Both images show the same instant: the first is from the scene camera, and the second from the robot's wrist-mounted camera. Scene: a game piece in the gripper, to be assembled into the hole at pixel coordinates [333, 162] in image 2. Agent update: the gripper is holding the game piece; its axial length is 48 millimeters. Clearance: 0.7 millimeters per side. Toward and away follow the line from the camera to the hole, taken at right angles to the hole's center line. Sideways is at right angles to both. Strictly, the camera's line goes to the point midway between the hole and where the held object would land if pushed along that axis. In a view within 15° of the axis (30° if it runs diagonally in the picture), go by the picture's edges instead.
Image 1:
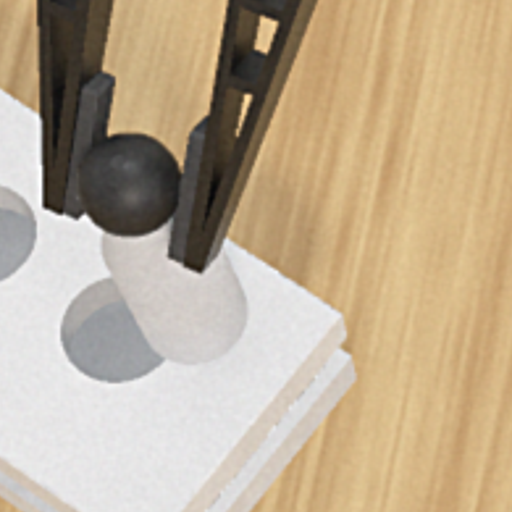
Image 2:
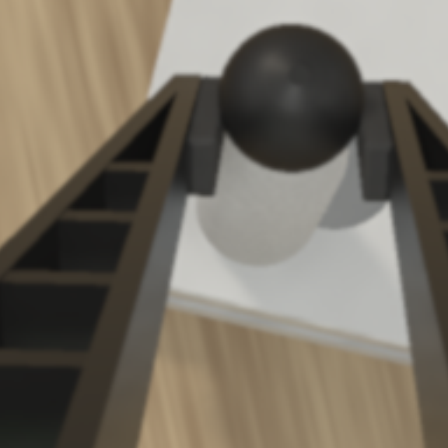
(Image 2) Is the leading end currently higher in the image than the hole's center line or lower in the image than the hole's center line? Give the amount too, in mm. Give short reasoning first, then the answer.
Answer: Leading end at (257, 205), hole at (333, 162)
Gap along the axis ≈ 0.6 mm
Pushed straight in, it lands at (257, 206)
Its miss has a component of 44.7 px down in the image
Scale that way ≈ 8.42 px/mm
Offset = 44.7 / 8.42 = 5.3 mm
=> lower, 5.3 mm

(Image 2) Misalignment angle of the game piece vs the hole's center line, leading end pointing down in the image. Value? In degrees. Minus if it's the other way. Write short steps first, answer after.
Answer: Leading end at (257, 205)
30 mm back along its center line: (280, 134)
If it were straight, that would be at (265, 150)
The difference has a component of 15.8 px up in the image
At about 10.27 px/mm, that's 15.8 / 10.27 = 1.5 mm
Its rear end leans asin(1.5 / 30) = 3° that way, so its leading end points down in the image
=> 3

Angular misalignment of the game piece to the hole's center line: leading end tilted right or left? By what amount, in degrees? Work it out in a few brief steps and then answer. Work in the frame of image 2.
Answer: Leading end at (257, 205)
30 mm back along its center line: (280, 134)
If it were straight, that would be at (265, 150)
The difference has a component of 14.2 px right
At about 10.43 px/mm, that's 14.2 / 10.43 = 1.4 mm
Its rear end leans asin(1.4 / 30) = 3° that way, so its leading end points left
=> left, 3°

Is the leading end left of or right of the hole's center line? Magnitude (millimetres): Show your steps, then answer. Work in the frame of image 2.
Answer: Leading end at (257, 205), hole at (333, 162)
Gap along the axis ≈ 0.6 mm
Pushed straight in, it lands at (257, 206)
Its miss has a component of 76.2 px left
Scale that way ≈ 8.5 px/mm
Offset = 76.2 / 8.5 = 9.0 mm
=> left, 9.0 mm

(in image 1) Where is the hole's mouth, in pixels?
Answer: (119, 328)

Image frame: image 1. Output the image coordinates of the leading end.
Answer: (195, 316)

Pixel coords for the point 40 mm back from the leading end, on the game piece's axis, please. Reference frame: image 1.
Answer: (132, 190)

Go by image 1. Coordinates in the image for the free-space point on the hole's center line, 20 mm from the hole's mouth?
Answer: (95, 264)

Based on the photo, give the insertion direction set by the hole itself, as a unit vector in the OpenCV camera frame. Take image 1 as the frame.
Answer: [0.03, 0.41, 0.91]

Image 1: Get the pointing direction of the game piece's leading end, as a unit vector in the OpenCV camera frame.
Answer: [0.09, 0.39, 0.92]

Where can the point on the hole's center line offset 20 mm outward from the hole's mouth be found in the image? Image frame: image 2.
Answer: (349, 123)

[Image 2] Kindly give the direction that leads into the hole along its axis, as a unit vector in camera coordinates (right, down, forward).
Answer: [-0.06, 0.13, 0.99]

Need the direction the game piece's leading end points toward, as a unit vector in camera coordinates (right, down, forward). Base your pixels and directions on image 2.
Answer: [-0.11, 0.18, 0.98]

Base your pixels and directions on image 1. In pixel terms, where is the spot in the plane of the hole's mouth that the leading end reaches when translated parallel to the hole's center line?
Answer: (196, 318)
